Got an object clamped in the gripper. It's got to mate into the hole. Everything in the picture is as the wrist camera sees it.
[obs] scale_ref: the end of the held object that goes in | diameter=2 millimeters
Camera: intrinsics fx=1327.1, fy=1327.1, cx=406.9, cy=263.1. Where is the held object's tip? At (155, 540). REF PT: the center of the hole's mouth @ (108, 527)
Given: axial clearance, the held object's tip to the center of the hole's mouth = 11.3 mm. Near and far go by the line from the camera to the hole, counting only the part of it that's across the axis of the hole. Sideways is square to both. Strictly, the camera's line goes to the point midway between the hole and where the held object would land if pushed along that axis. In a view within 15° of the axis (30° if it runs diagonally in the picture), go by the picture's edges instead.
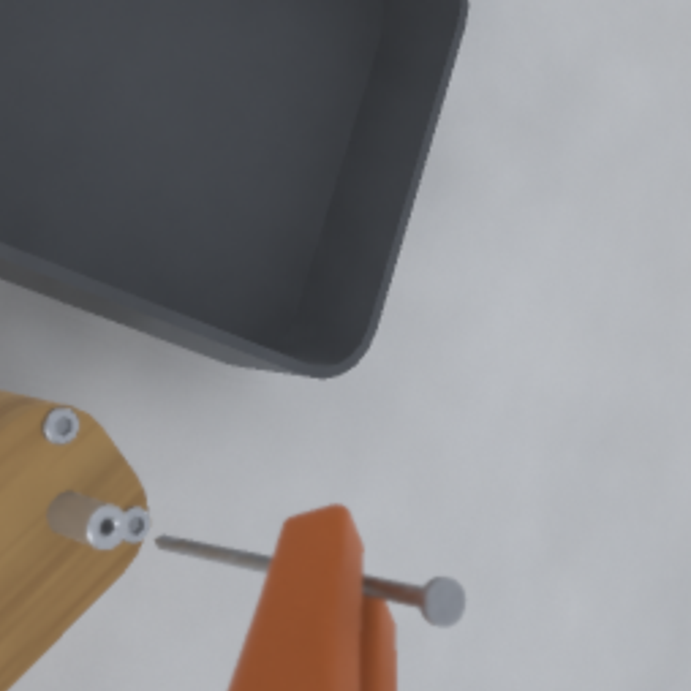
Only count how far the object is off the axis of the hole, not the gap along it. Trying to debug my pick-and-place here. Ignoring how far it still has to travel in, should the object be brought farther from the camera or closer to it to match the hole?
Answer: Closer
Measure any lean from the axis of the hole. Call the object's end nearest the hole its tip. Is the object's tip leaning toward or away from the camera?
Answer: It's leaning away from the camera.
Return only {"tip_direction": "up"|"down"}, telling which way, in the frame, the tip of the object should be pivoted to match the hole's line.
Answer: {"tip_direction": "up"}
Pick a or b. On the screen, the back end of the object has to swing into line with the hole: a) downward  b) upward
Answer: a
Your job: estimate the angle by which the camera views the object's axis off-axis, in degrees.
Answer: 21.1°
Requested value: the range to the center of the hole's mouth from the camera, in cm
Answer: 20.4 cm
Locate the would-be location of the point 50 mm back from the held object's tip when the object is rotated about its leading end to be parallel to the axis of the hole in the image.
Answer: (387, 622)
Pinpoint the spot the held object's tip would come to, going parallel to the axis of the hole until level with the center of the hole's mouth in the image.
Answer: (114, 526)
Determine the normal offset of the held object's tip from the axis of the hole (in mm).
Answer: 1 mm
